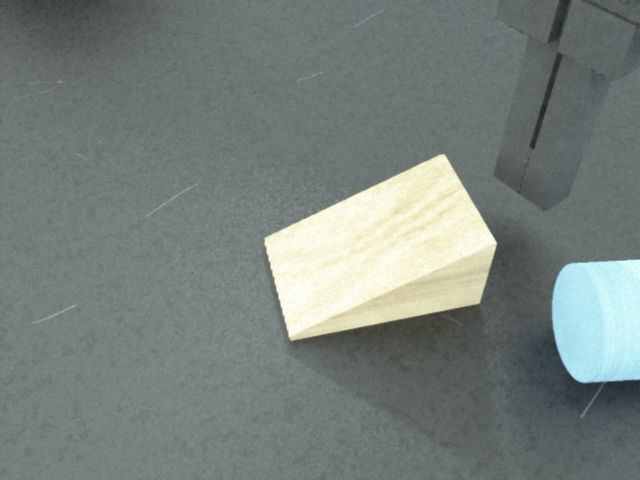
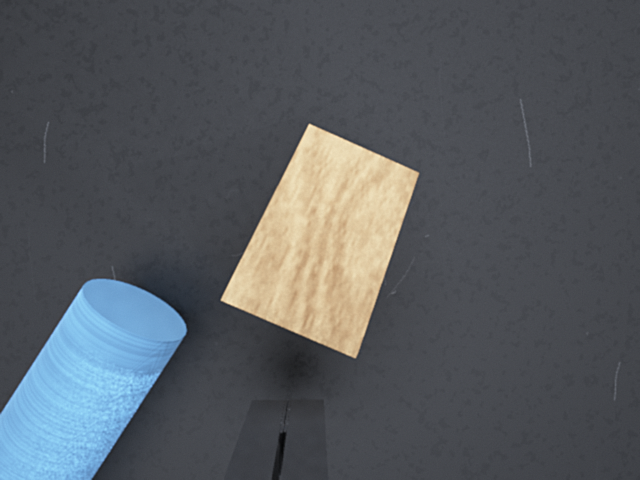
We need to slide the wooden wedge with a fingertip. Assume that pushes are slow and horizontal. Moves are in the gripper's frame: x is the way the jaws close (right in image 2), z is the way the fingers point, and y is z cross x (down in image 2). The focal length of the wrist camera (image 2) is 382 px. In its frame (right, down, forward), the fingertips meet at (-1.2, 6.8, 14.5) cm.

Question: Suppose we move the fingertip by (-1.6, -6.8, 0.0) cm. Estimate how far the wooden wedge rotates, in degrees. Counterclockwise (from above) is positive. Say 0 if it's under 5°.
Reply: -33
